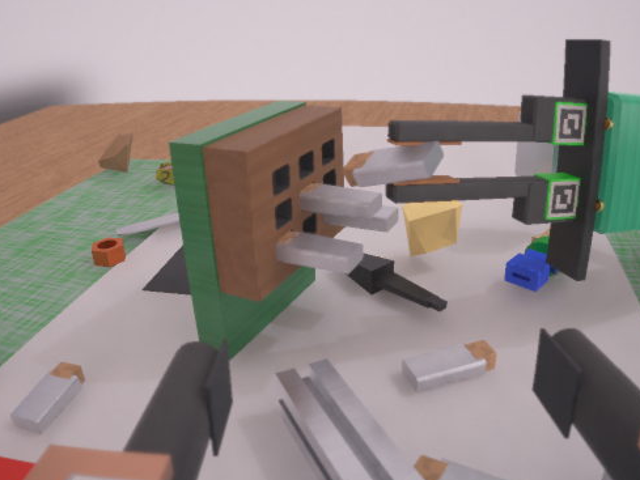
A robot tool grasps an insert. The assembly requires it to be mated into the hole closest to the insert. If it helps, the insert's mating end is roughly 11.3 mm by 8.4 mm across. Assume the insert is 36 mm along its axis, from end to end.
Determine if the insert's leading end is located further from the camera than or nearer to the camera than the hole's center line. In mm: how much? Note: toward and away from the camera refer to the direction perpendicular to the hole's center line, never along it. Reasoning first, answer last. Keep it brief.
Tip at [352, 170], hole at [306, 164]
Gap along the axis ≈ 22.1 mm
Pushed straight in, it lands at [302, 164]
Its miss has a component of 4.7 px nearer to the camera
Scale that way ≈ 1.17 px/mm
Offset = 4.7 / 1.17 = 4.0 mm
Final answer: Nearer, 4.0 mm
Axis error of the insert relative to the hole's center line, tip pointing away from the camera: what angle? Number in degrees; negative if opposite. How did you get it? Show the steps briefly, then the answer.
If it were straight, the insert would be seen about 67° from end-on
It's seen about 52° from end-on
Its back end leans 67 - 52 = 15° nearer to the camera, so its tip points further from the camera
Final answer: 15
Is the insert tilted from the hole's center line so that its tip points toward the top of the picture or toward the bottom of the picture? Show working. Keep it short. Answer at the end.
Tip at [352, 170]
30 mm back along its center line: [418, 161]
If it were straight, that would be at [427, 179]
The difference has a component of 16.9 px toward the top of the picture
At about 2.8 px/mm, that's 16.9 / 2.8 = 6.0 mm
Its back end leans asin(6.0 / 30) = 12° that way, so its tip points toward the bottom of the picture
Final answer: Down
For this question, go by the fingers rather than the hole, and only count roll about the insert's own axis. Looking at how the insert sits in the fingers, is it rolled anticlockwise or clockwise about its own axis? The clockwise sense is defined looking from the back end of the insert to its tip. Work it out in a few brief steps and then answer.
Across its tip, its midline runs from [347, 162] to [356, 178]
Square in the fingers, that would run from [350, 160] to [354, 180]
So it's rolled about 28° anticlockwise
Final answer: Anticlockwise
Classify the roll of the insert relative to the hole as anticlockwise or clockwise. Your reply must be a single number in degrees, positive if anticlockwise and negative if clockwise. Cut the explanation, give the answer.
18
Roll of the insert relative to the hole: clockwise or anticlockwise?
Anticlockwise
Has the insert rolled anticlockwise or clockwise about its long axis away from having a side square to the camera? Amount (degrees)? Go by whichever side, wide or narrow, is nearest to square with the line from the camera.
Anticlockwise, 30°
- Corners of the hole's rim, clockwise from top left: [298, 158], [313, 150], [314, 171], [300, 180]
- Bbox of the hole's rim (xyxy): [298, 150, 314, 180]
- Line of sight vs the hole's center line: 62°
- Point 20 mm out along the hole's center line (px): [351, 169]
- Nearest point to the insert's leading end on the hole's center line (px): [356, 170]
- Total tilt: 20°
